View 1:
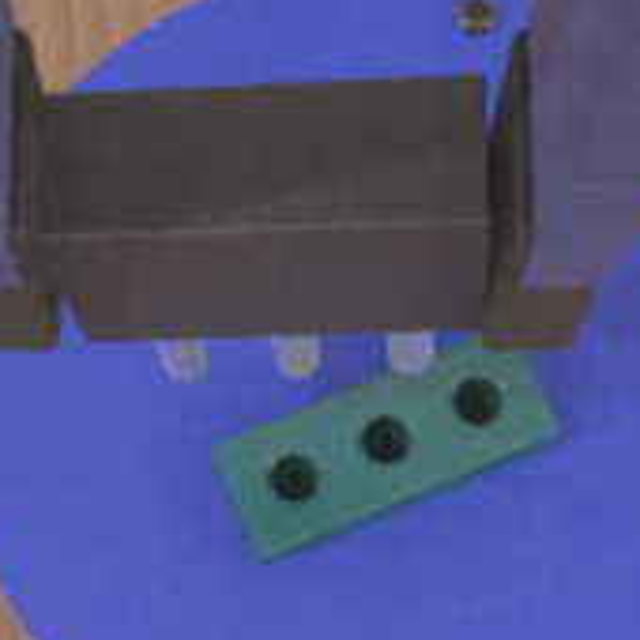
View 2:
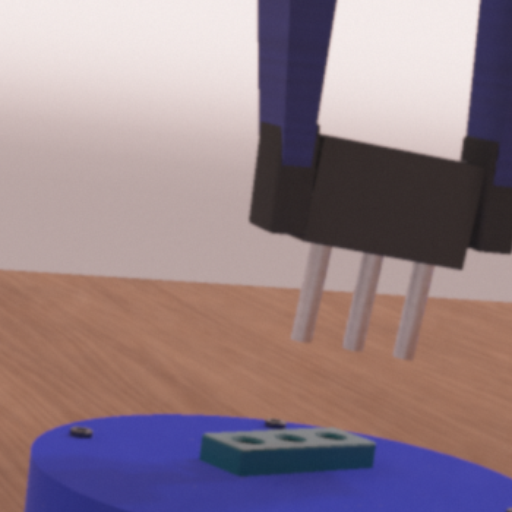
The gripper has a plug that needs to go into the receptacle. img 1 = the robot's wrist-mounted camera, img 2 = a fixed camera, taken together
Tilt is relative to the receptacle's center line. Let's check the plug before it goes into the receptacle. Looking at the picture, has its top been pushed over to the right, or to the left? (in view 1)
Left
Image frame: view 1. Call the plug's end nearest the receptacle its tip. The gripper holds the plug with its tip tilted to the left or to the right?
The tip is tilted to the right.
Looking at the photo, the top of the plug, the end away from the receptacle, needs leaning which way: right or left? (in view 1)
right
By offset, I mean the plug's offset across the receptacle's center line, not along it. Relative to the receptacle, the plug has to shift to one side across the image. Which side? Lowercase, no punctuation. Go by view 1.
right
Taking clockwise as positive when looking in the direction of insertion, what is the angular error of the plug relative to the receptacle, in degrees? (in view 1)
24°
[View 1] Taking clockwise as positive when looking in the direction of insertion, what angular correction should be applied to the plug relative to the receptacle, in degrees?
-24°
